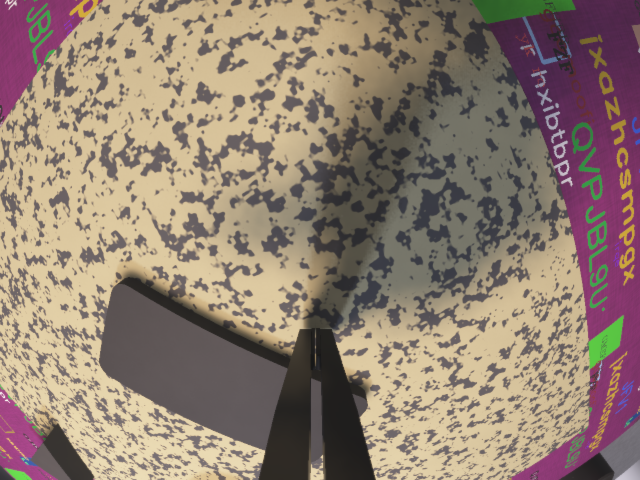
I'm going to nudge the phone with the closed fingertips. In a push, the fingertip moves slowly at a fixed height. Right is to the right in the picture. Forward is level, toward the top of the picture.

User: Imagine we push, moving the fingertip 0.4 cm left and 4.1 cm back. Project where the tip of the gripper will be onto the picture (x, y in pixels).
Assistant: [308, 400]

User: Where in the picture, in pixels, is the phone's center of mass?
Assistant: [223, 388]

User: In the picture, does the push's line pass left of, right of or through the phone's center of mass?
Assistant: Right of it

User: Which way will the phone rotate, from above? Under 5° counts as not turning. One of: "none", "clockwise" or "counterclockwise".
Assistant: clockwise

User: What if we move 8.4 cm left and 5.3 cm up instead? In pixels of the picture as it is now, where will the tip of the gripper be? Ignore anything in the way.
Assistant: [84, 397]

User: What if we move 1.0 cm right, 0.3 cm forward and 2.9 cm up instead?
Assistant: [343, 371]

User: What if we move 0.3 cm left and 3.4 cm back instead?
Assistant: [309, 391]

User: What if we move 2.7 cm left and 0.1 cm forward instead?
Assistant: [253, 332]

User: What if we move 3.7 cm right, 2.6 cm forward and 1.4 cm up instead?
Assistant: [414, 294]
